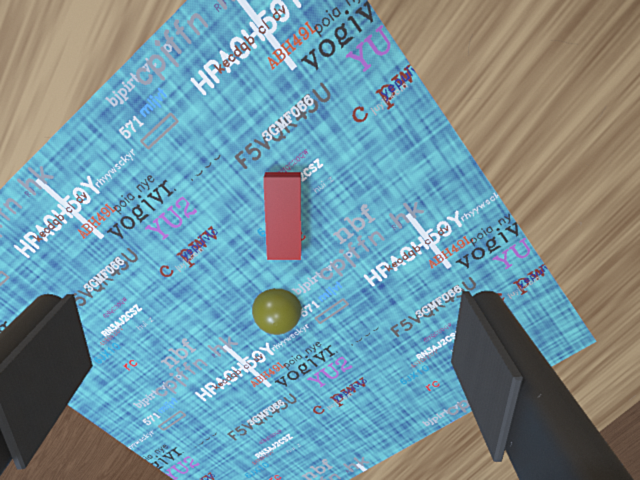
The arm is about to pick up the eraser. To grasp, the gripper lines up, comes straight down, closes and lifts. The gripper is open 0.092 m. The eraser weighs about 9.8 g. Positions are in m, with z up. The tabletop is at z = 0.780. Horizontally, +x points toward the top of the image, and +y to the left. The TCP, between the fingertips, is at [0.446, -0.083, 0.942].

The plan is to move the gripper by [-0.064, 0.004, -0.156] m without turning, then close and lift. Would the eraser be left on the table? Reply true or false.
false
